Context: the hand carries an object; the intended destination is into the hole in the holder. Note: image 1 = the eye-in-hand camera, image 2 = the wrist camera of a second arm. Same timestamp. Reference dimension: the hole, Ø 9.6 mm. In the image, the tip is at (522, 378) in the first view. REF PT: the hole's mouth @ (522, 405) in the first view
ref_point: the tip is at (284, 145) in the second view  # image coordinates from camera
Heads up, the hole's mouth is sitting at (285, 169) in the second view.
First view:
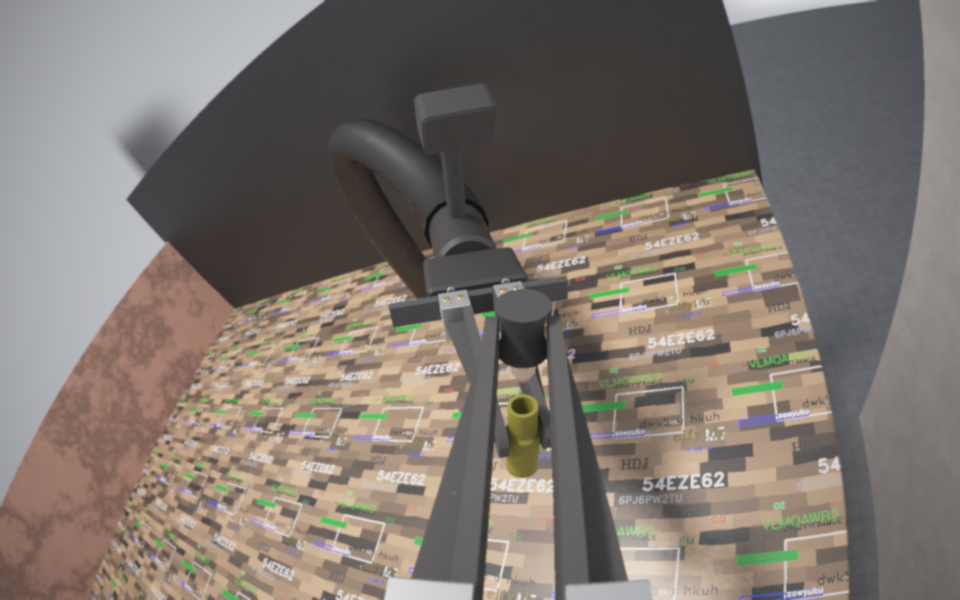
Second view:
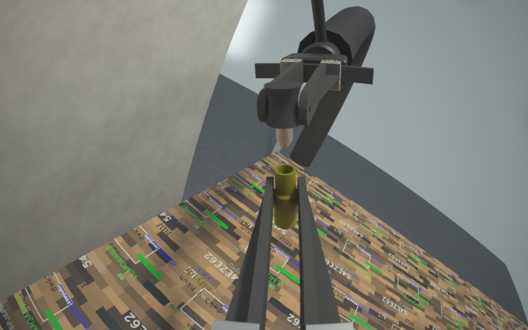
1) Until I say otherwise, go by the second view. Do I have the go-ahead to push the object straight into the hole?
Yes. It's lined up and straight, so push it straight in.
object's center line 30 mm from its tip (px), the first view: (522, 315)
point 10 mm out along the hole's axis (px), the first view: (522, 388)
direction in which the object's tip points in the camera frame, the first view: [0.06, 0.82, 0.57]
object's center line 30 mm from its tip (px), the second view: (283, 92)
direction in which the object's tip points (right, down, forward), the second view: [0.06, 0.85, 0.52]
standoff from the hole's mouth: 15.8 mm
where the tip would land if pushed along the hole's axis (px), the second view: (285, 169)
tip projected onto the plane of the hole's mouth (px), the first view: (522, 405)
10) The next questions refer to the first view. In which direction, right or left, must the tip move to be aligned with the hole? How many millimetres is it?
left, 0.1 mm
